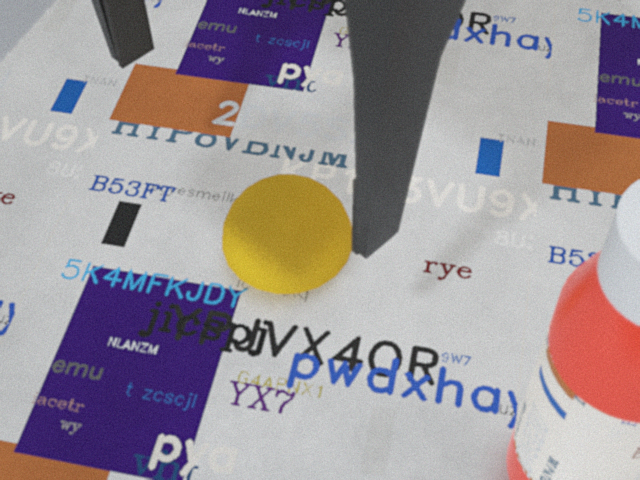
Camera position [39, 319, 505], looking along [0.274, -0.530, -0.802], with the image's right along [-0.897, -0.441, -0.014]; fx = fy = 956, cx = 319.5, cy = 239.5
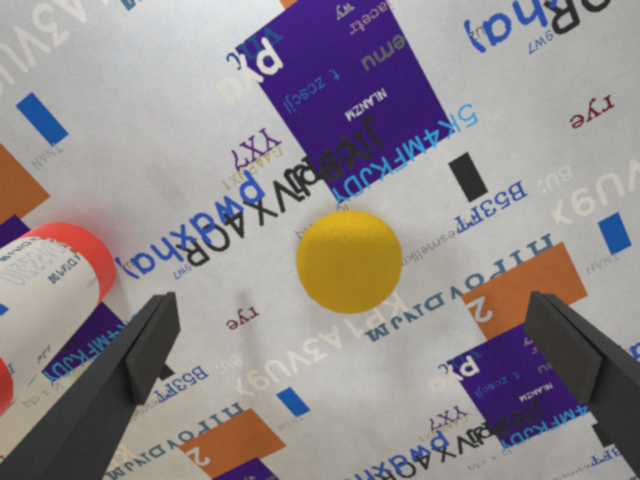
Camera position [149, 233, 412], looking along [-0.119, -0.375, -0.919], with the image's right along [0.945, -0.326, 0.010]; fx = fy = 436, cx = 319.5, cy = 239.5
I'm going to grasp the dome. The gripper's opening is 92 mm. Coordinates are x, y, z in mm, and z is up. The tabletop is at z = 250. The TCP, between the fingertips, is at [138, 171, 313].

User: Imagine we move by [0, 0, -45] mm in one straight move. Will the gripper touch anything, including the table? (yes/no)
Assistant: no

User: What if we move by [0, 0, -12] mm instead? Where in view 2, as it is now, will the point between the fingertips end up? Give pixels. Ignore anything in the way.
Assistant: [350, 286]

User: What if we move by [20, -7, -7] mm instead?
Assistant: [428, 297]

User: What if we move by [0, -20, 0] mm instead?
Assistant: [373, 366]

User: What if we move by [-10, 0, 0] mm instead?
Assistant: [316, 321]
